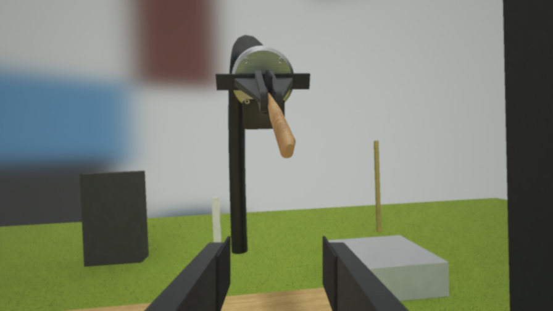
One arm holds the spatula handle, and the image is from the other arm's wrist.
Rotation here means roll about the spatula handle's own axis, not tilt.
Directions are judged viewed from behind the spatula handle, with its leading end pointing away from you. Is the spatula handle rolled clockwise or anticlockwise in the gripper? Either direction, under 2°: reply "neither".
Anticlockwise
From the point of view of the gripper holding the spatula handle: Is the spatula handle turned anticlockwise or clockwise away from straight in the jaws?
Anticlockwise
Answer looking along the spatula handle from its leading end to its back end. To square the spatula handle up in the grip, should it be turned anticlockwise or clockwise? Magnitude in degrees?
10° anticlockwise
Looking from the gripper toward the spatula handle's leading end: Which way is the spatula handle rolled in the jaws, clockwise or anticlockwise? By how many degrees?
10° anticlockwise
